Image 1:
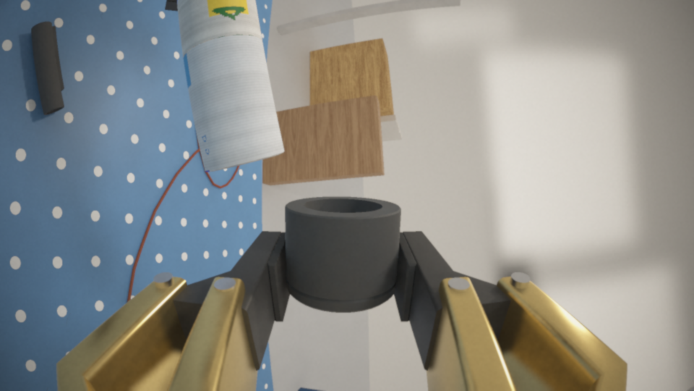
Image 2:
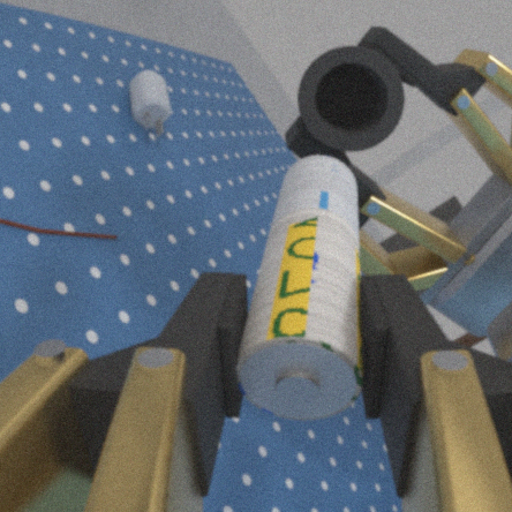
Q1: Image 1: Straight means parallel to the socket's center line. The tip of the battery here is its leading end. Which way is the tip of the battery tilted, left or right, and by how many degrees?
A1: Right, 13.0 degrees
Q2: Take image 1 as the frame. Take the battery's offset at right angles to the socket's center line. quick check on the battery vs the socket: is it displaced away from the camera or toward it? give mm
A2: toward the camera, 3.8 mm
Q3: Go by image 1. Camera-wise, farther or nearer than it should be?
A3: Nearer
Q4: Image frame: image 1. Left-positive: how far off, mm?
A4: 26.2 mm
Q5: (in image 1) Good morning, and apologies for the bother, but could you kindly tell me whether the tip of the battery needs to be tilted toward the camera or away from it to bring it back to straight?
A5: Toward
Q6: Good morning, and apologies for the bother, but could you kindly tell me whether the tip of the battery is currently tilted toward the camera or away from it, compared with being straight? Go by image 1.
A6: Away
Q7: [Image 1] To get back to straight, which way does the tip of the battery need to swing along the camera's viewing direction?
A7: Toward the camera
